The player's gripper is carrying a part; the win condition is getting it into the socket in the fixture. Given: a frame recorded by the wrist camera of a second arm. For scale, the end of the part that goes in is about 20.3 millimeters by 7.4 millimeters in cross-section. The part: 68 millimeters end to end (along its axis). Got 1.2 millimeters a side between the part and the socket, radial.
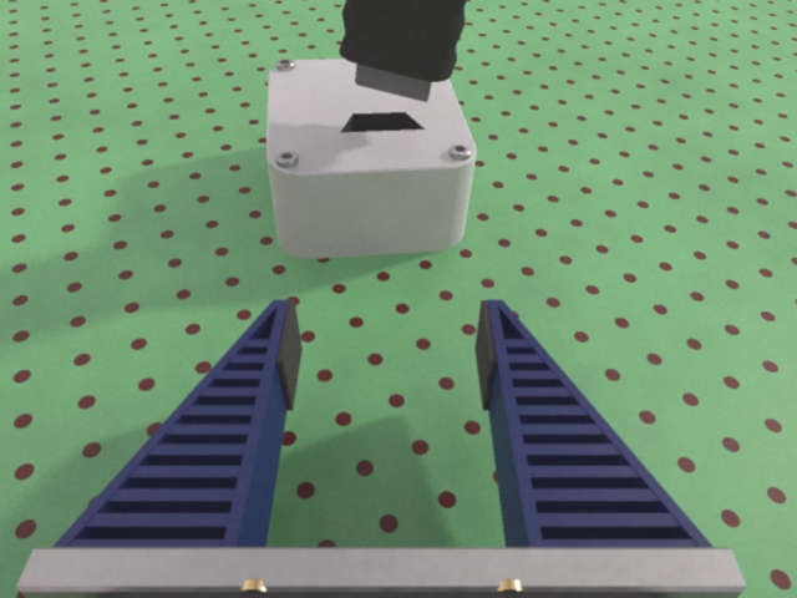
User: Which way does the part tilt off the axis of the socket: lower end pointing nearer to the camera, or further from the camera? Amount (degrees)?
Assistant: 0°
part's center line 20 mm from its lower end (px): (405, 12)
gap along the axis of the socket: 10.0 mm
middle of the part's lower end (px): (394, 87)

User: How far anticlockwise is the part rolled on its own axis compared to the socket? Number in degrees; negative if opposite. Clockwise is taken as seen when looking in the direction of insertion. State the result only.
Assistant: -21
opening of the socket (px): (381, 121)
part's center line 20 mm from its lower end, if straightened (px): (397, 11)

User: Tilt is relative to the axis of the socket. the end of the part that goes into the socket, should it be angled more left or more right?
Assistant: right

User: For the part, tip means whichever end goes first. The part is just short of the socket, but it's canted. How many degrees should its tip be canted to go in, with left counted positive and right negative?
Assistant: -6°
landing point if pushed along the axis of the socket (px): (392, 120)
